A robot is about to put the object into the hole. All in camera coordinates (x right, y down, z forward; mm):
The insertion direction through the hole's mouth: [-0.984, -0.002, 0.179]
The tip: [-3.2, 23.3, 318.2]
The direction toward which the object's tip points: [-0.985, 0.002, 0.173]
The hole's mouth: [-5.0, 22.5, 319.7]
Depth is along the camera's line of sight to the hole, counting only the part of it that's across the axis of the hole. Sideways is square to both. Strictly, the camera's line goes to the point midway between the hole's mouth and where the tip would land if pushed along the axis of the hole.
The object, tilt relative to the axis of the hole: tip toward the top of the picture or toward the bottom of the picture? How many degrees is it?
0 degrees

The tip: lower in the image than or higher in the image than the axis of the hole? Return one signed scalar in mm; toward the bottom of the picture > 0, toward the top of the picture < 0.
1

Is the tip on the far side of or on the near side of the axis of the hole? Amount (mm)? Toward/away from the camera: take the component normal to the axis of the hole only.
near side, 1 mm
